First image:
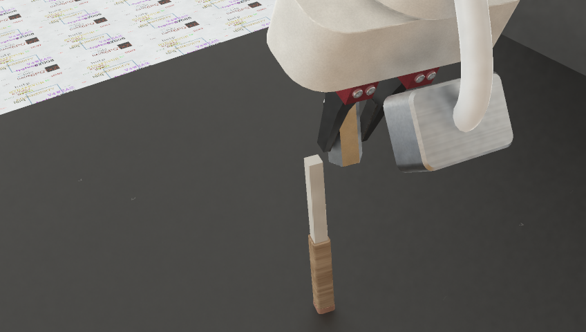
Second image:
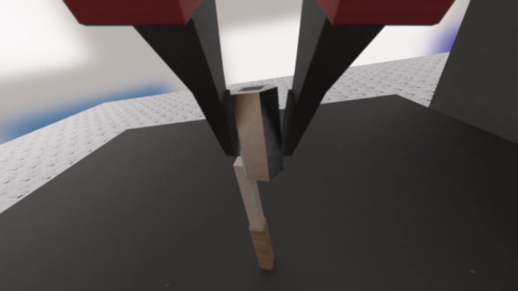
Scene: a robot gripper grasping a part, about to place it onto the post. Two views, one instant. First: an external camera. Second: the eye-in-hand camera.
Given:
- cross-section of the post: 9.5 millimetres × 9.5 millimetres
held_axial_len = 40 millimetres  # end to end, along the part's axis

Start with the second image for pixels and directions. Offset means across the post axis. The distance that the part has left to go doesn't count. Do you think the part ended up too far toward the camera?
Yes
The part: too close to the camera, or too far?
Too close
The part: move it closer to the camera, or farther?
Farther
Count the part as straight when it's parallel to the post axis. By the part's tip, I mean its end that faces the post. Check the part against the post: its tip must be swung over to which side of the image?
Right
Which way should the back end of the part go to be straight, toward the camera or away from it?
Toward the camera, by 5°.
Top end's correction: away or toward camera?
toward
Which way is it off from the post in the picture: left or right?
Right
